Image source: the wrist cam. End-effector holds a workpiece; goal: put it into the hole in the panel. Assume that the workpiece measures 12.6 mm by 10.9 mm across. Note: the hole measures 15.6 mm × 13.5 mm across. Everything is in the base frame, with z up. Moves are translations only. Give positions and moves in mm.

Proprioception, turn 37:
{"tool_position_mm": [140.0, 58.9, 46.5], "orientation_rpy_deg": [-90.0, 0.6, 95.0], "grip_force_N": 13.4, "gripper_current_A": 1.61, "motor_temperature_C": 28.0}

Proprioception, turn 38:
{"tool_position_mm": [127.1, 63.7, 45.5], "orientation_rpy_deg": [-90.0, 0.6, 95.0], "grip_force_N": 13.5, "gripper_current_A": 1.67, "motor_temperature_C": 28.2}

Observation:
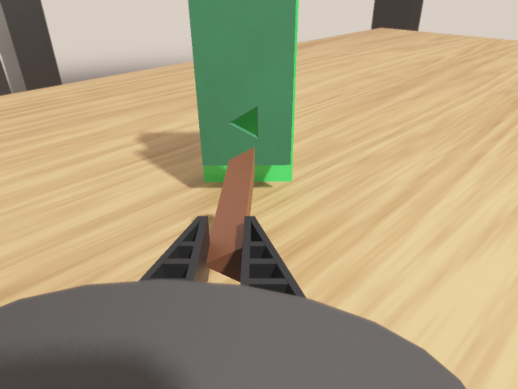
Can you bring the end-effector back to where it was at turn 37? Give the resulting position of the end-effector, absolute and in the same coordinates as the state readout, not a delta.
[140.0, 58.9, 46.5]
